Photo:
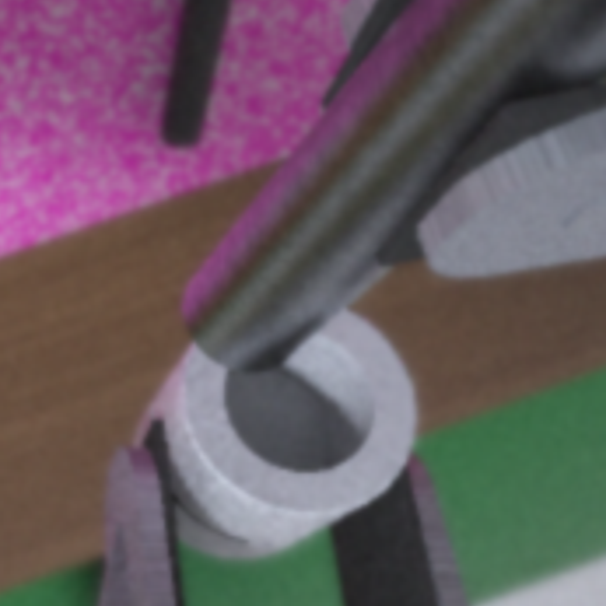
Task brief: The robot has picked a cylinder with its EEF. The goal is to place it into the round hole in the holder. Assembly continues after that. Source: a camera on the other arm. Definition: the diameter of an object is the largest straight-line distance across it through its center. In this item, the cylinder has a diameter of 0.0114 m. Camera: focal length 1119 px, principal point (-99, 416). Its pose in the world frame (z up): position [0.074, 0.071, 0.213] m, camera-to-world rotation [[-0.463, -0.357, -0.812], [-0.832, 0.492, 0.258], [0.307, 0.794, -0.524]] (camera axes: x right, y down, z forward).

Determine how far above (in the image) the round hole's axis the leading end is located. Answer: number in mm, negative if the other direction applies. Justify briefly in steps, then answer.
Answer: Leading end at (238, 319), round hole at (299, 399)
Gap along the axis ≈ 3.3 mm
Pushed straight in, it lands at (228, 332)
Its miss has a component of 67.6 px toward the top of the picture
Scale that way ≈ 9.98 px/mm
Offset = 67.6 / 9.98 = 6.8 mm
Answer: 6.8

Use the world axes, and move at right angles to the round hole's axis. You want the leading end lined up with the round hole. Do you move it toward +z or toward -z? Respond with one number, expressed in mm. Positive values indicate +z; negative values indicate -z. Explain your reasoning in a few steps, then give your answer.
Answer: Move to the right ≈ 6.0 mm, along [-0.46, -0.83, 0.31]
Move toward the bottom of the picture ≈ 6.8 mm, along [-0.10, 0.39, 0.91]
z: 6.0 × 0.31 + 6.8 × 0.91 = 8.0 mm
Answer: 8.0

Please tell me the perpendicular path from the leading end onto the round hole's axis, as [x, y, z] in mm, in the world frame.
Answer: [-3.5, -2.4, 8.0]

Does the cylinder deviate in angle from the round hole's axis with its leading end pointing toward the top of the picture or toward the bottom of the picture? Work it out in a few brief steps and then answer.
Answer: Leading end at (238, 319)
30 mm back along its center line: (407, 141)
If it were straight, that would be at (366, 151)
The difference has a component of 11.1 px toward the top of the picture
At about 13.22 px/mm, that's 11.1 / 13.22 = 0.8 mm
Its back end leans asin(0.8 / 30) = 2° that way, so its leading end points toward the bottom of the picture
Answer: Down

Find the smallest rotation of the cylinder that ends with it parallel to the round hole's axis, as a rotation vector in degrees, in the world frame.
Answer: [-1, 1, 6]

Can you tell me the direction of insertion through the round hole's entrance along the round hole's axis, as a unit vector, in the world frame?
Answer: [-0.88, 0.39, -0.27]

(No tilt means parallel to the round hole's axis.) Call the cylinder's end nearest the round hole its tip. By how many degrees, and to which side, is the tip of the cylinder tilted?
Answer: 6° to the left
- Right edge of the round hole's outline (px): (374, 399)
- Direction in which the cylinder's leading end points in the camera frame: [-0.10, 0.32, 0.94]
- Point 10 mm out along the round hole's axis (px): (338, 363)
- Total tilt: 6 deg
